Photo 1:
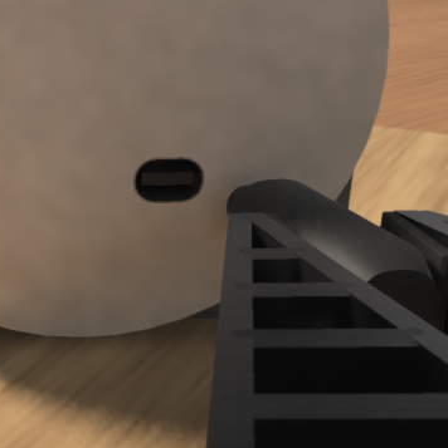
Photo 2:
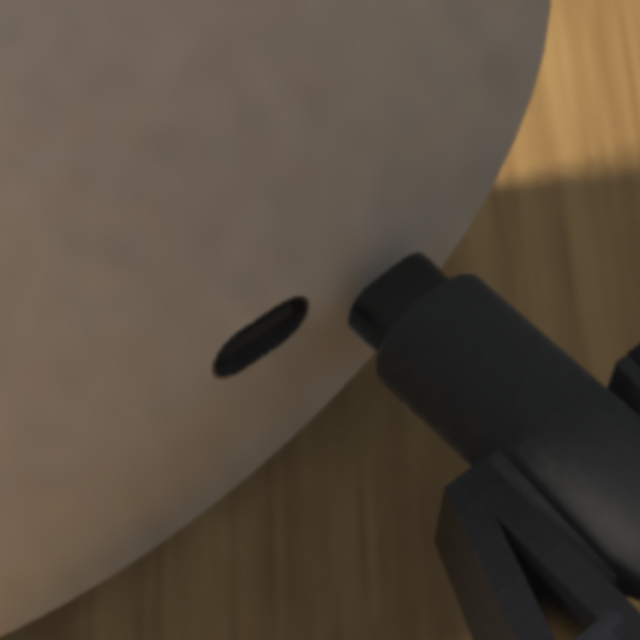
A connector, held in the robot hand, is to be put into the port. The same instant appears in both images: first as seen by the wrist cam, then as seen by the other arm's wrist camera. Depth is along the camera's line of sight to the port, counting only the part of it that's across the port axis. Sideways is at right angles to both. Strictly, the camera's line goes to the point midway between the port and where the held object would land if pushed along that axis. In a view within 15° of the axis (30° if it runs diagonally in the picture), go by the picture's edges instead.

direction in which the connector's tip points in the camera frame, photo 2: [-0.66, -0.63, 0.41]
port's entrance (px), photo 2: (260, 337)
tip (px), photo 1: (257, 204)
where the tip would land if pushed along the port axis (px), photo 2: (377, 280)
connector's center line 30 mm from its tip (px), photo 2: (588, 472)
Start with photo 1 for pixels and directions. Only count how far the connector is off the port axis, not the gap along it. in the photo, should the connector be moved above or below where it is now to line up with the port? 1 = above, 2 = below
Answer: 1
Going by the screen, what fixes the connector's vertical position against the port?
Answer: Bring it higher
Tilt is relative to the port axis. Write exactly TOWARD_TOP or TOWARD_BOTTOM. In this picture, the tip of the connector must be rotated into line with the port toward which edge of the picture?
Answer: TOWARD_TOP
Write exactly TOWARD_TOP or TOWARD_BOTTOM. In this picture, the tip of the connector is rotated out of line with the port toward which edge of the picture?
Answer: TOWARD_BOTTOM
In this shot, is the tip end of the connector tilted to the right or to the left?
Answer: It's tilted to the left.
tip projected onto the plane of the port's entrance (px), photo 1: (255, 201)
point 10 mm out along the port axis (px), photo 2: (321, 405)
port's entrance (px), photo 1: (168, 180)
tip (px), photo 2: (386, 290)
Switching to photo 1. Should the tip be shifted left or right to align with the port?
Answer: left
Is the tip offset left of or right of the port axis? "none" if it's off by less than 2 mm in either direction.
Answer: right
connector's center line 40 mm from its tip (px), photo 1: (377, 288)
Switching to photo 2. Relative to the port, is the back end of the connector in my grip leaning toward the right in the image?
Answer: Yes
